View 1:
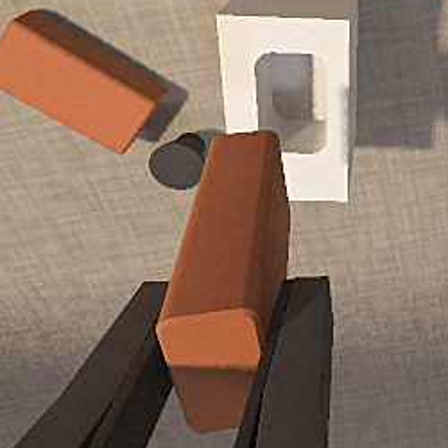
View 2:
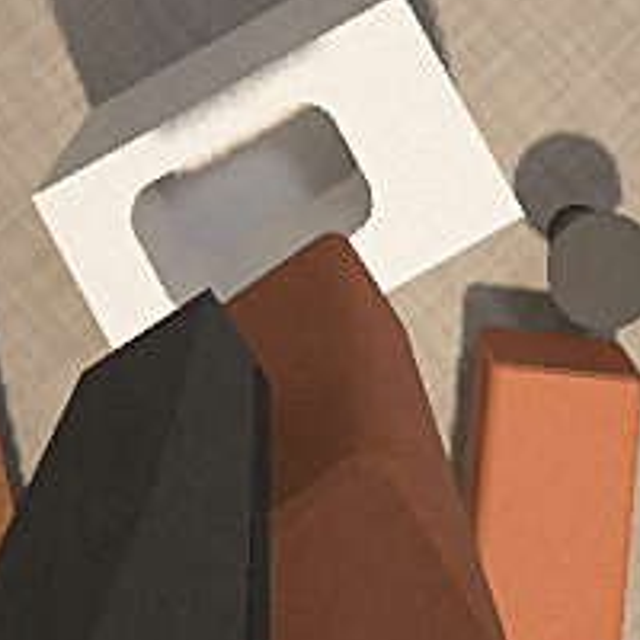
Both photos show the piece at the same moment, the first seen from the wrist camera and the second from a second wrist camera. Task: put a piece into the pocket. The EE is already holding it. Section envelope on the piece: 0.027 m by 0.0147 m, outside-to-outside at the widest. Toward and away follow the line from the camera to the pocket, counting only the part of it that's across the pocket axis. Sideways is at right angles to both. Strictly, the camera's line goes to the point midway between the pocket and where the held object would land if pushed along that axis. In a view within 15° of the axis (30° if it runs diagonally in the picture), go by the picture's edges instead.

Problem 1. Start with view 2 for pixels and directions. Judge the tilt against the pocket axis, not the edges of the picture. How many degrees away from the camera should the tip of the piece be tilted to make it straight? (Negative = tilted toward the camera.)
-7°
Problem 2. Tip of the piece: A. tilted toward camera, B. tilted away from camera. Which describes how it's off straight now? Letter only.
B
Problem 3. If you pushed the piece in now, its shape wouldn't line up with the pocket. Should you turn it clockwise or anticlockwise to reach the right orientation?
Turn it clockwise.
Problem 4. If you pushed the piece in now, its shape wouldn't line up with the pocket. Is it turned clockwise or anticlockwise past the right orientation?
It's turned anticlockwise past it.
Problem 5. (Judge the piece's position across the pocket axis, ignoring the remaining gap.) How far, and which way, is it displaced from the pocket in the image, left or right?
3 mm right
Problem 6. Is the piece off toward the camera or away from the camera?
away from the camera
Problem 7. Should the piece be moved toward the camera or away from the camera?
toward the camera
